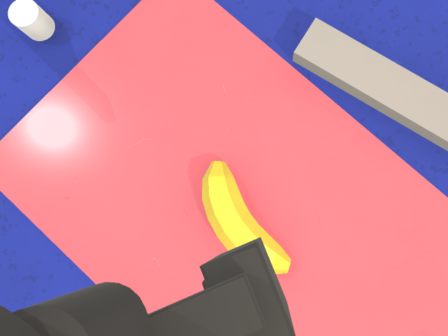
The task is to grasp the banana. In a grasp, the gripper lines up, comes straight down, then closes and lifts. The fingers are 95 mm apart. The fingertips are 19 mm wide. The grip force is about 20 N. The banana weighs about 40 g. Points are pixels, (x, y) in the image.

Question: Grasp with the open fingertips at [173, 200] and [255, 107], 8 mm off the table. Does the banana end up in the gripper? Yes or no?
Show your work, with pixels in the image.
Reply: Way in: clear.
The fingers overlap it by 11 mm from their tips.
They only catch its edge, so the first finger pushes it aside.
Answer: No
